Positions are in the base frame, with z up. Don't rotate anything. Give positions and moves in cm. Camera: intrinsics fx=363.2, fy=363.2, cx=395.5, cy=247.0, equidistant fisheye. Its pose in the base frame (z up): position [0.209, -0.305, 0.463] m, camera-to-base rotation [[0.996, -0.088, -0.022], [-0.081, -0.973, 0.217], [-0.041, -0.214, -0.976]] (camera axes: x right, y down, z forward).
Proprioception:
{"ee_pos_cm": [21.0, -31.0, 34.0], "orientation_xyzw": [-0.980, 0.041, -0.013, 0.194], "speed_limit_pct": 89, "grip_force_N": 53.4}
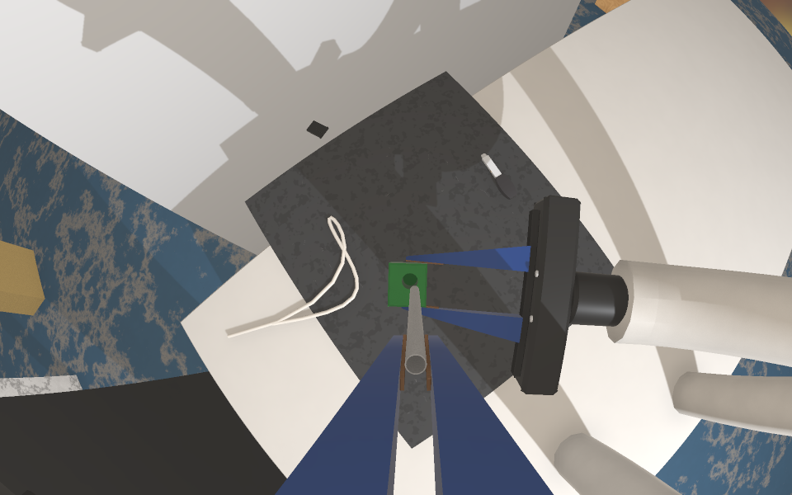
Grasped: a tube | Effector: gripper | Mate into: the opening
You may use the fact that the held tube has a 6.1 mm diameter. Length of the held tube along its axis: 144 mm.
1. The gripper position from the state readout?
[21.0, -31.0, 34.0]
